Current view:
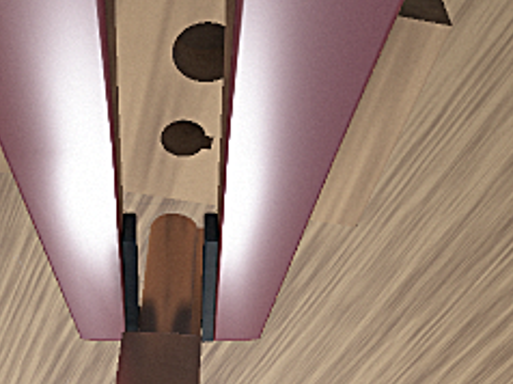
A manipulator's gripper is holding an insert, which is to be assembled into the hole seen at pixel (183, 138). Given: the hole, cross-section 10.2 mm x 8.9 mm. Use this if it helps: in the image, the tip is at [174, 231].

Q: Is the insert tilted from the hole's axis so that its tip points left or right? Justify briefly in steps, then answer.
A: Tip at [174, 231]
20 mm back along its center line: [165, 325]
If it were straight, that would be at [174, 325]
The difference has a component of 9.3 px left
At about 6.85 px/mm, that's 9.3 / 6.85 = 1.4 mm
Its rear end leans asin(1.4 / 20) = 4° that way, so its tip points right
Answer: right
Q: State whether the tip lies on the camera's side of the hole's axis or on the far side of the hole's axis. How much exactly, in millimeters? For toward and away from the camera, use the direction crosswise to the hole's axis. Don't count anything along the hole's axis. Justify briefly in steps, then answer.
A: Tip at [174, 231], hole at [183, 138]
Gap along the axis ≈ 36.1 mm
Pushed straight in, it lands at [173, 98]
Its miss has a component of 40.4 px towards the camera
Scale that way ≈ 4.28 px/mm
Offset = 40.4 / 4.28 = 9.4 mm
Answer: 9.4 mm to the camera's side
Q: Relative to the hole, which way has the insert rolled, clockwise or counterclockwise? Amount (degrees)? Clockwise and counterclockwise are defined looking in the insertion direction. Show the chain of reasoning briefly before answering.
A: Across its tip, its midline runs from [146, 229] to [202, 232]
Matched to the hole, that would run from [146, 225] to [201, 236]
So it's rolled about 12° counterclockwise
Answer: 12° counterclockwise
